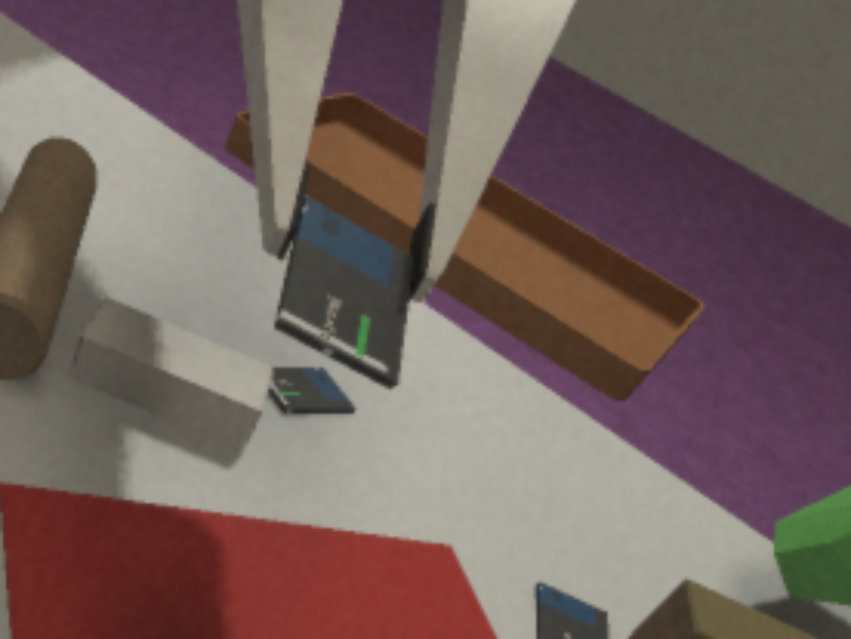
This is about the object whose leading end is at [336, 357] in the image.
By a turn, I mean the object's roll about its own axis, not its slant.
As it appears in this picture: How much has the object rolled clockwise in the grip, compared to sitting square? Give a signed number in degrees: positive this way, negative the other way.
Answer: 14

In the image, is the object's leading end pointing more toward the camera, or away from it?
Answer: Toward

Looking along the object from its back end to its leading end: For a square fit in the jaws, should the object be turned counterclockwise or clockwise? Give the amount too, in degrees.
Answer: Clockwise, 14 deg

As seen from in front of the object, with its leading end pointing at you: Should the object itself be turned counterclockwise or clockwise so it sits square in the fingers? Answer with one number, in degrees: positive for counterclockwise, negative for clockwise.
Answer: 14

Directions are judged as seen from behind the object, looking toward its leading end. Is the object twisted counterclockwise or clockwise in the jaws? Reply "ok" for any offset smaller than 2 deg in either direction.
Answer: Counterclockwise
